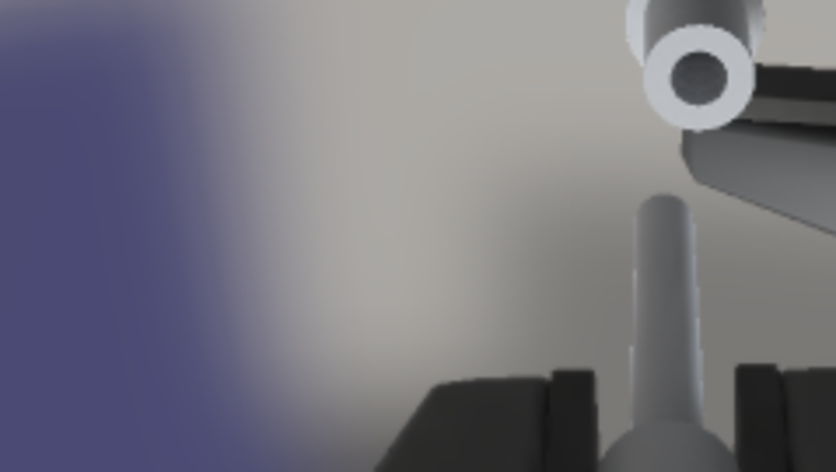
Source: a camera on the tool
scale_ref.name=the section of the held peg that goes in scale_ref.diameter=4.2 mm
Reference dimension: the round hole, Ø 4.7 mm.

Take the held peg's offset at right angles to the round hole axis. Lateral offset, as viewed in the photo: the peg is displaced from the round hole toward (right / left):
Left

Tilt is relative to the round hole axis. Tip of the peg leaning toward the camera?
No

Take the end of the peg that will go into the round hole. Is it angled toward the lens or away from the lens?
Away from the lens

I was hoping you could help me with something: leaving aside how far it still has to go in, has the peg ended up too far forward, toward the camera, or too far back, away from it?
back

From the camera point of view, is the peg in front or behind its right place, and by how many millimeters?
Behind, 2.4 mm

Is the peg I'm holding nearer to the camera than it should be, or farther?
It's farther than it should be.
